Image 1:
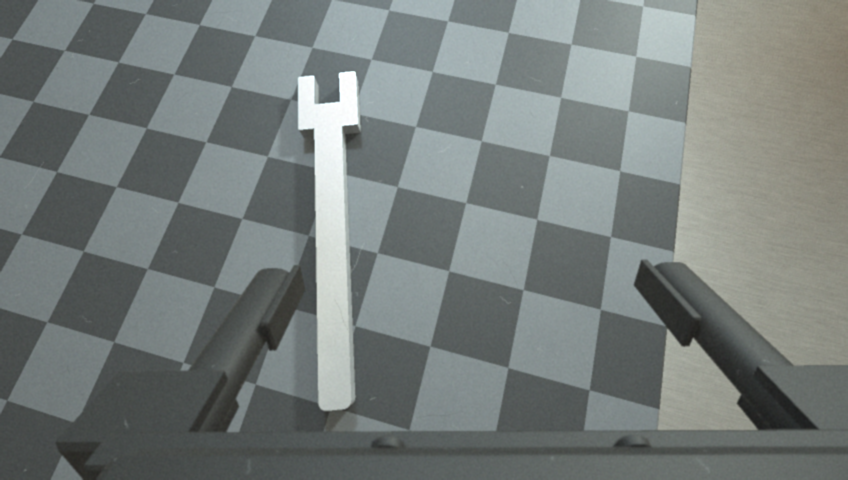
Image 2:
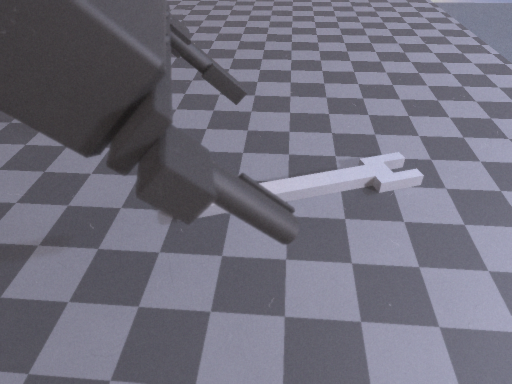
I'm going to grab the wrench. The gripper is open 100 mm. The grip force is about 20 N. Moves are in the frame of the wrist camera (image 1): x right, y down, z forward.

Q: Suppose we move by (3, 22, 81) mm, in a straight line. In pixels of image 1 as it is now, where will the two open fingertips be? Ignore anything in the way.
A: (358, 304) and (551, 302)

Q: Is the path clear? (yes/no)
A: no
